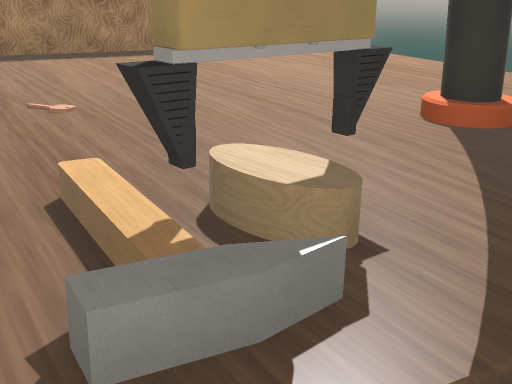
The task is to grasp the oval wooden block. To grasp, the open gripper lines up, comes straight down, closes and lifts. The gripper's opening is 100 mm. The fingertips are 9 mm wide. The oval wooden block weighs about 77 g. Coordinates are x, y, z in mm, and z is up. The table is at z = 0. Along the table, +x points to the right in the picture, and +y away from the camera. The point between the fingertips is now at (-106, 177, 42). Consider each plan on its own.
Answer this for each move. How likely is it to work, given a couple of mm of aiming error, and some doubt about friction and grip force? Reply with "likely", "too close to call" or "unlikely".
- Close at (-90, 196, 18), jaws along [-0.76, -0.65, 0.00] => likely
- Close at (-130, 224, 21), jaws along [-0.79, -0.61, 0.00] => too close to call
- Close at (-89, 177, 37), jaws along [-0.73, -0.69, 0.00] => unlikely
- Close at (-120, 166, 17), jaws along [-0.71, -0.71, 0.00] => unlikely
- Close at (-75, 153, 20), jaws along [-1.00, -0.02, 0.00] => unlikely
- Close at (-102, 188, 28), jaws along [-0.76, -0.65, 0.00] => likely
